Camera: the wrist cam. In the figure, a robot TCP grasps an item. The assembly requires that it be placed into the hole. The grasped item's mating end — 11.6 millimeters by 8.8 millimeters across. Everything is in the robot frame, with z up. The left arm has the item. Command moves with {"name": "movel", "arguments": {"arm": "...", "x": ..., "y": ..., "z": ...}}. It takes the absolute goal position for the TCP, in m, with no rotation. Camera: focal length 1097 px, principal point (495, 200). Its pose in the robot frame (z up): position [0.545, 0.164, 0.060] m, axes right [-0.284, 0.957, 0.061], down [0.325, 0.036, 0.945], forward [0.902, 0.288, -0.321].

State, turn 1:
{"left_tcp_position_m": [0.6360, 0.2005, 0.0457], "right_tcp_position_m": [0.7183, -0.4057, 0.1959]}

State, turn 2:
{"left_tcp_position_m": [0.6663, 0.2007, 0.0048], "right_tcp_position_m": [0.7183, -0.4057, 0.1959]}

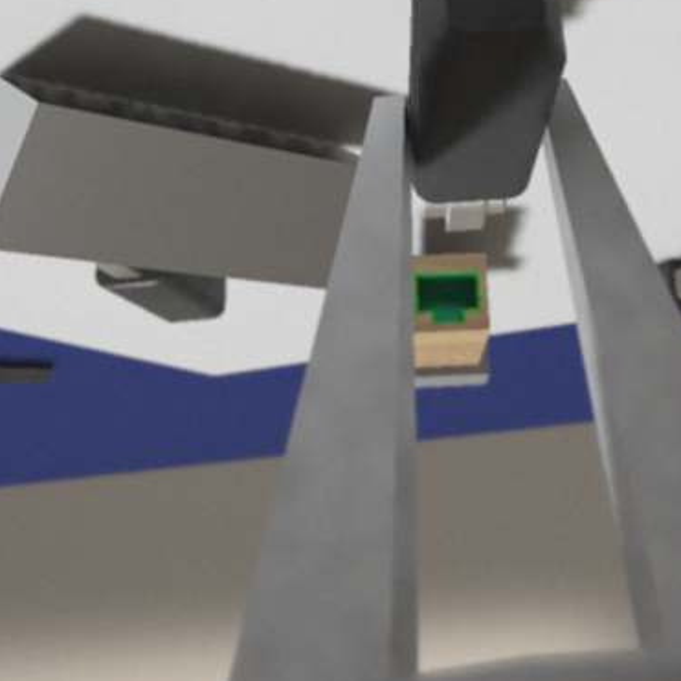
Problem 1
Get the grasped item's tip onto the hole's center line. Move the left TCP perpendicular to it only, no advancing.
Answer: {"name": "movel", "arguments": {"arm": "left", "x": 0.6662, "y": 0.2013, "z": 0.0029}}
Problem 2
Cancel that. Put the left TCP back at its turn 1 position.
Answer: {"name": "movel", "arguments": {"arm": "left", "x": 0.6360, "y": 0.2005, "z": 0.0457}}
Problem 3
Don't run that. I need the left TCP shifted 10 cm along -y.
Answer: {"name": "movel", "arguments": {"arm": "left", "x": 0.6663, "y": 0.1007, "z": 0.0048}}
